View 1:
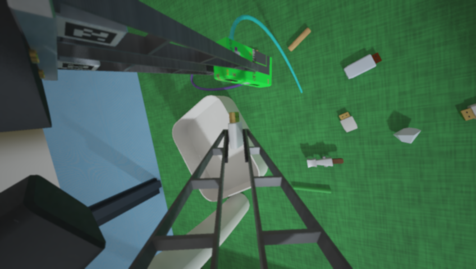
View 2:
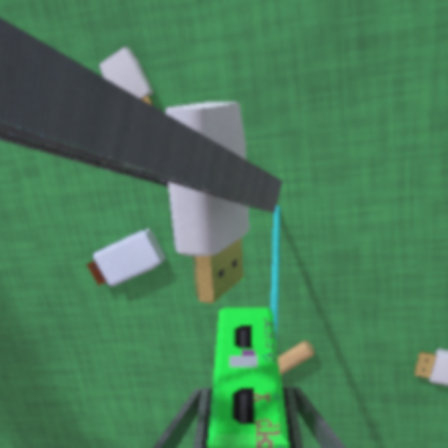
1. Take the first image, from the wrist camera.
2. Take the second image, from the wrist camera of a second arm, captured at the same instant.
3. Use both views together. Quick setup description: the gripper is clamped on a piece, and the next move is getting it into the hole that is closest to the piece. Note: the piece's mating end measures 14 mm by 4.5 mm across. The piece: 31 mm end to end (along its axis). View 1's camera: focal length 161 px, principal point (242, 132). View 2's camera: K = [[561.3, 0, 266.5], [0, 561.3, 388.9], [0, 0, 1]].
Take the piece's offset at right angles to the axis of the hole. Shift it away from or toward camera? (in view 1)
Away

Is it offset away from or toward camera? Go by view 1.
Toward

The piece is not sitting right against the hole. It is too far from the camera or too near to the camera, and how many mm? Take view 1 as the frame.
Too near to the camera, by 4.4 mm.

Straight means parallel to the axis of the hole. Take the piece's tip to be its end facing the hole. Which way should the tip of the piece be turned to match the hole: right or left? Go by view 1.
Right

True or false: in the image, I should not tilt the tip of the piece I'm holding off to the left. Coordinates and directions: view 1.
True

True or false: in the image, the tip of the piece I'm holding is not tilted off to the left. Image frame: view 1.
False

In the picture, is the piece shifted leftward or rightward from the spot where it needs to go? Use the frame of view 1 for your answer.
It's shifted rightward.
